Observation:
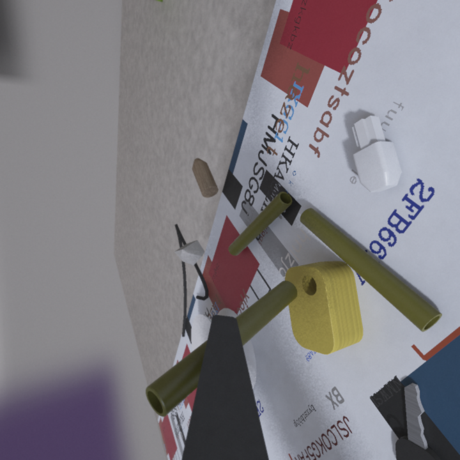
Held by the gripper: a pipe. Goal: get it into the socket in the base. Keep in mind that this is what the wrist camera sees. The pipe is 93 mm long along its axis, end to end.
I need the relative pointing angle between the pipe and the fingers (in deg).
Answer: 41 degrees
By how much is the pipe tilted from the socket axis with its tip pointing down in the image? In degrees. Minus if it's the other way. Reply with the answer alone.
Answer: -17
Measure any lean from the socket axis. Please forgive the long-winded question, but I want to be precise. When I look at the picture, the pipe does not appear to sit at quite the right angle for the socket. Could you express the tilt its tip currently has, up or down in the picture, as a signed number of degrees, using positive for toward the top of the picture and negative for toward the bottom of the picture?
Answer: +17°
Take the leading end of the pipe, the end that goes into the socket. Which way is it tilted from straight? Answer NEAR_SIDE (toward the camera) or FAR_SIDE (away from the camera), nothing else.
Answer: FAR_SIDE
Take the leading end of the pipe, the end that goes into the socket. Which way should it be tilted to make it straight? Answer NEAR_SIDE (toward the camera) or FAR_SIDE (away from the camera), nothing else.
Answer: NEAR_SIDE
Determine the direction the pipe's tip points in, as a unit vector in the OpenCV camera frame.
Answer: [0.65, -0.30, 0.70]
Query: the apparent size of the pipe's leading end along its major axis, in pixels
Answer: 22 px
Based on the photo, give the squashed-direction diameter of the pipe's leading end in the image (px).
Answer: 15 px
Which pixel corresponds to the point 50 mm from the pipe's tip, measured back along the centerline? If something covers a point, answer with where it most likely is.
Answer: (232, 337)
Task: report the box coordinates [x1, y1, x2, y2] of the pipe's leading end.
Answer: [279, 280, 297, 299]
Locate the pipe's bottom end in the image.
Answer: (288, 290)
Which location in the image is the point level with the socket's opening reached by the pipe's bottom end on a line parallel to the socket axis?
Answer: (309, 285)
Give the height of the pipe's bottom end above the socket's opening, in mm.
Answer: 16.2 mm
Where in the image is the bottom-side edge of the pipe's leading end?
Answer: (292, 299)
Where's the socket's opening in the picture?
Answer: (309, 285)
